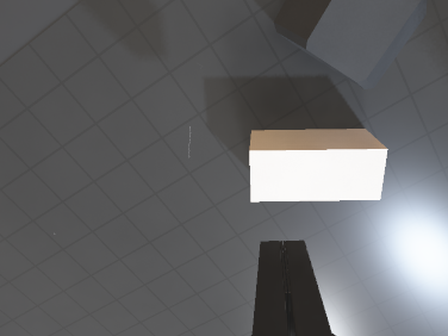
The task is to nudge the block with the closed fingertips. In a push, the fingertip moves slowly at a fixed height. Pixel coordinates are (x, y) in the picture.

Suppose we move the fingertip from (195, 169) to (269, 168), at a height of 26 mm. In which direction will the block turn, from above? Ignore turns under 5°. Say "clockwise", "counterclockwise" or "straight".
straight
